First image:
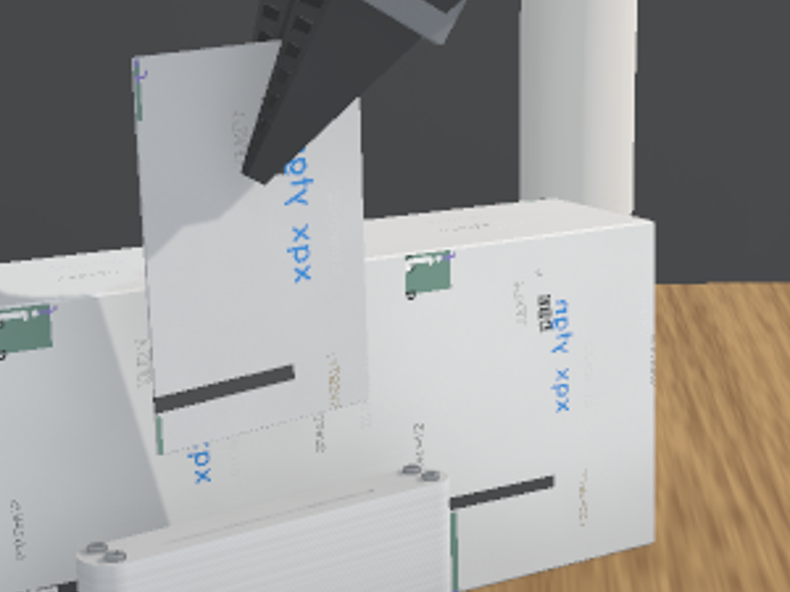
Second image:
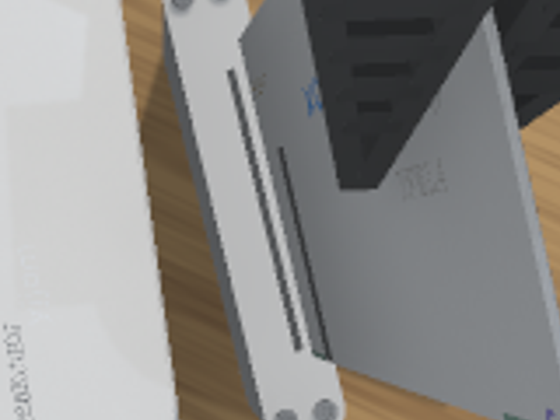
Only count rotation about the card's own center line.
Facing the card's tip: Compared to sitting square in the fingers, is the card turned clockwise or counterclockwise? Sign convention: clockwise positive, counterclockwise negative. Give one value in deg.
11
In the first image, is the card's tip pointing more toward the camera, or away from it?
away
